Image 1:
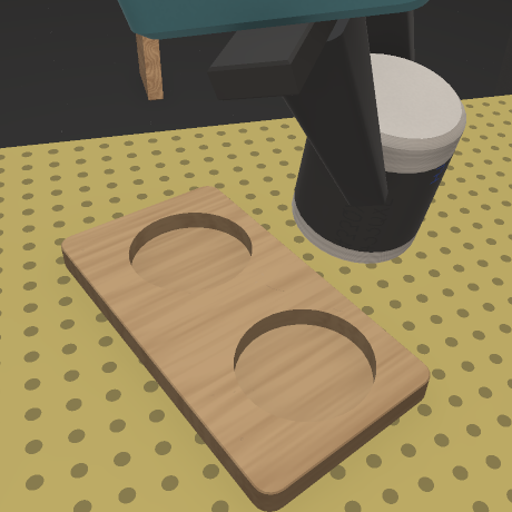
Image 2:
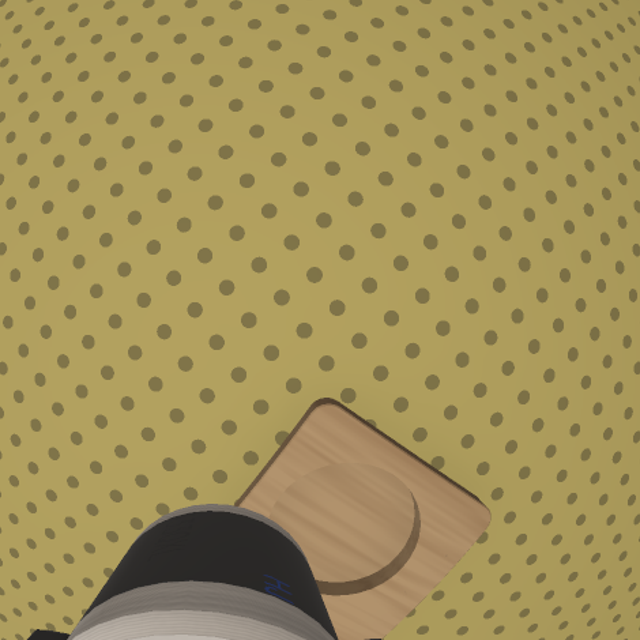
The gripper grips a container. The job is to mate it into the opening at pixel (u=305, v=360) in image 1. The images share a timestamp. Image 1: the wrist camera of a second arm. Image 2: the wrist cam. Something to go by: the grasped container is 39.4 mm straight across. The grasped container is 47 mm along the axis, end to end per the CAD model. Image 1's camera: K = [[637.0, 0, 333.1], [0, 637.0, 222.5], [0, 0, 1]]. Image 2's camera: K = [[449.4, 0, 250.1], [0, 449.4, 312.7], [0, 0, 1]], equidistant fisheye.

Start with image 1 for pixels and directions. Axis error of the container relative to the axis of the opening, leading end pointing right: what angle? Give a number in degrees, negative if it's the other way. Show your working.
Leading end at x=353, y=217
30 mm back along its center line: x=378, y=144
If it were straight, that would be at x=365, y=132
The difference has a component of 14.2 px right
At about 3.6 px/mm, that's 14.2 / 3.6 = 3.9 mm
Its tail end leans asin(3.9 / 30) = 7° that way, so its leading end points left
Answer: -7
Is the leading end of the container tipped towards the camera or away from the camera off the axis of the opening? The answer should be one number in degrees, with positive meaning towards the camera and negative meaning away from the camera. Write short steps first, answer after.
Leading end at x=353, y=217
30 mm back along its center line: x=378, y=144
If it were straight, that would be at x=365, y=132
The difference has a component of 7.9 px towards the camera
At about 1.81 px/mm, that's 7.9 / 1.81 = 4.4 mm
Its tail end leans asin(4.4 / 30) = 8° that way, so its leading end points away from the camera
Answer: -8
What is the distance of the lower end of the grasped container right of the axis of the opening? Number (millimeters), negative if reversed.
9.5
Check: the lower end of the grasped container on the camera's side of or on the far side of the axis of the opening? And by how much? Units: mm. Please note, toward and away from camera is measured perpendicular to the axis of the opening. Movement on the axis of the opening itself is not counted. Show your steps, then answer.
Image 1: leading end at x=353, y=217, opening at x=305, y=360
Image 2: leading end at x=216, y=587, opening at x=344, y=534
Let g be the gap along the axis, d the offset away from image 1's camera, and s the offset to the right in image 1
s ≈ 9.5 mm
In image 1 it looks 44.3 mm out along the axis: 0.64 g + 0.77 d - 0.03 s = 44.3
In image 2 it looks -27.8 mm across the axis (right is positive): -1.0 d + 0.07 s = -27.8
Solving: g = 35.4 mm, d = 28.5 mm
Answer: 28.5 mm to the far side
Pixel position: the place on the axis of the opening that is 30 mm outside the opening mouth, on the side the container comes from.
x=312, y=290
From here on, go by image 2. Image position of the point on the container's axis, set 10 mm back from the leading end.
x=214, y=609
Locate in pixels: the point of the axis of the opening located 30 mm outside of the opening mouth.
x=356, y=595
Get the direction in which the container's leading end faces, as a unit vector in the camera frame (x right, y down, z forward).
[-0.02, 0.15, 0.99]
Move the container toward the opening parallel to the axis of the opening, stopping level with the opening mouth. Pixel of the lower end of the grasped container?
x=238, y=517
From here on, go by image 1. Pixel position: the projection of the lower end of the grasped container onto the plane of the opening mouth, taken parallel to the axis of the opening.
x=342, y=299
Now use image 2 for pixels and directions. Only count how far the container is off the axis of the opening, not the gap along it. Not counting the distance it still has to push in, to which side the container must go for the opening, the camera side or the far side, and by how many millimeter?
To the far side, 4.7 mm.
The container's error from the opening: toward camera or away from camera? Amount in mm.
Toward camera, 4.7 mm.
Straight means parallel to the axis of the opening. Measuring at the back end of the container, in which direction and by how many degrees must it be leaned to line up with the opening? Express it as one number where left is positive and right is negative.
+7°
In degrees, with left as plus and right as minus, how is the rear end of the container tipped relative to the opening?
-7°
